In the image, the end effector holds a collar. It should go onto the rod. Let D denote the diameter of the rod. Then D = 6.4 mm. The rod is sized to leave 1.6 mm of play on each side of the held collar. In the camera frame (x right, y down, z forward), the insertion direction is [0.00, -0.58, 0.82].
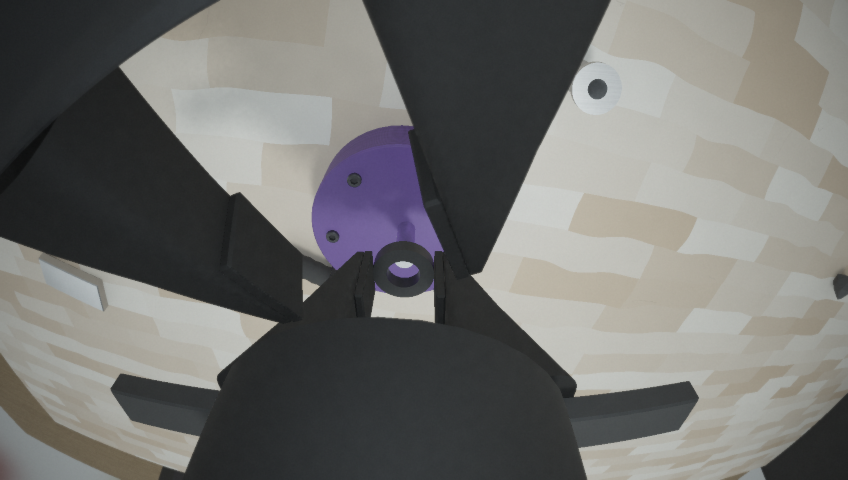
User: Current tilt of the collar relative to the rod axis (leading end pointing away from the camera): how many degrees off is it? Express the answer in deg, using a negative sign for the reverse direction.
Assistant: 1
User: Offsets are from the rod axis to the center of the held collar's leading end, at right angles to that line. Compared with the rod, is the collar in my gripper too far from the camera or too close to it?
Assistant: It's too close to the camera.
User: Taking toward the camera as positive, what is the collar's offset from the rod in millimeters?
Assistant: 5.7 mm
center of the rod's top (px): (404, 260)
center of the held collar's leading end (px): (404, 265)
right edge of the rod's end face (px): (414, 261)
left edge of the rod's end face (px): (394, 259)
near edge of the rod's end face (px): (404, 252)
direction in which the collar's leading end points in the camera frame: [0.01, -0.57, 0.82]
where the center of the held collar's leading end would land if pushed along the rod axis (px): (405, 246)
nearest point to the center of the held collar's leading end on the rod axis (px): (403, 279)
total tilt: 1 degree
